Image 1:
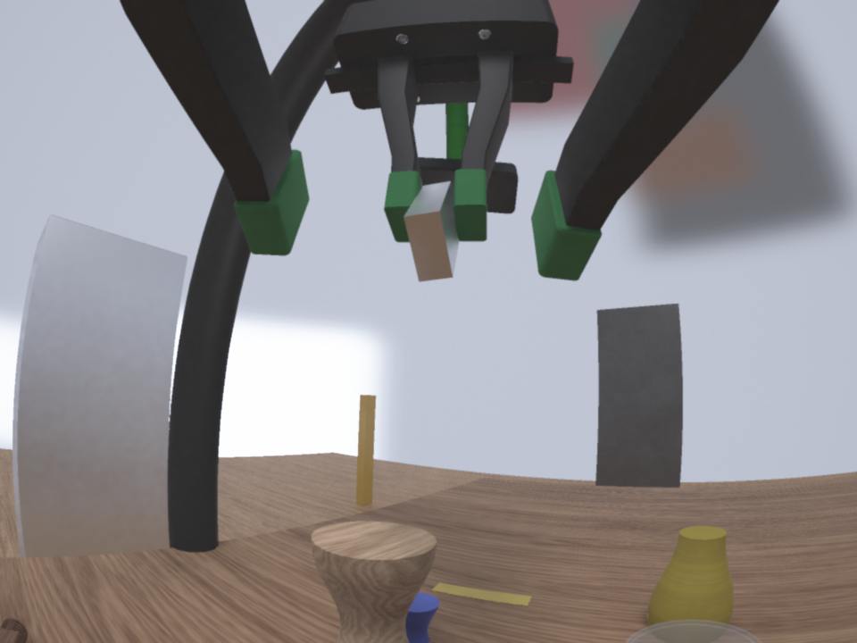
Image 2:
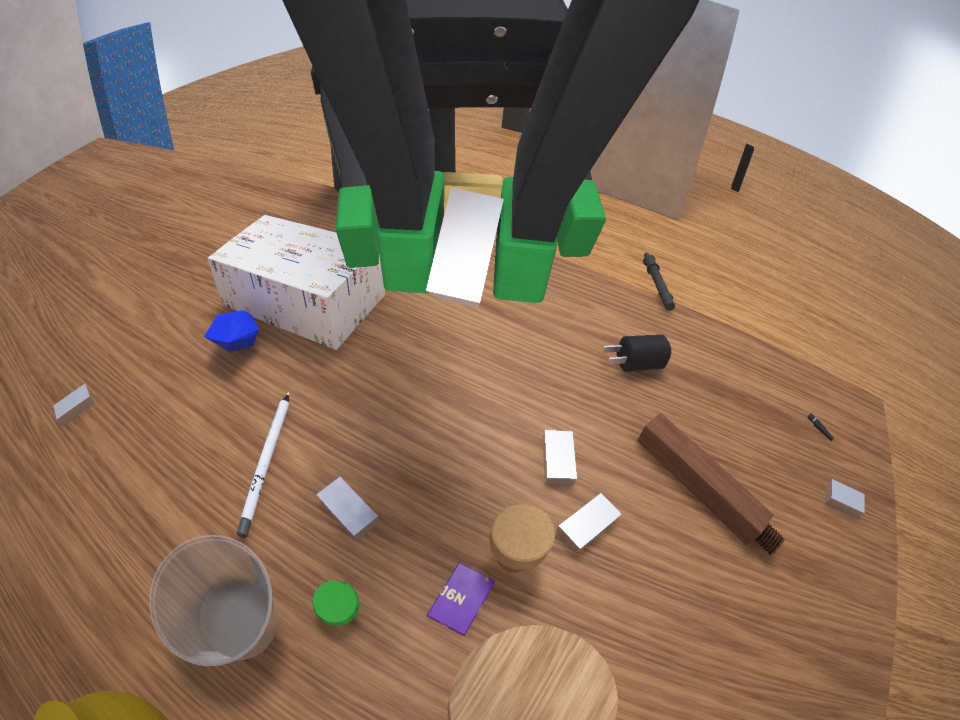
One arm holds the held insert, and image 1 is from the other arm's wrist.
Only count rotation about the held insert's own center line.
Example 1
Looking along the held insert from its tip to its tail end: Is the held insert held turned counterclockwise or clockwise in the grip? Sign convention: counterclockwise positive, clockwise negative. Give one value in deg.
8

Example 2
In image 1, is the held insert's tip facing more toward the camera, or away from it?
Toward

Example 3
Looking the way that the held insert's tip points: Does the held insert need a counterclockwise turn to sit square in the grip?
Yes

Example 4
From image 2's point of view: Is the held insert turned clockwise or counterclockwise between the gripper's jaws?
Clockwise
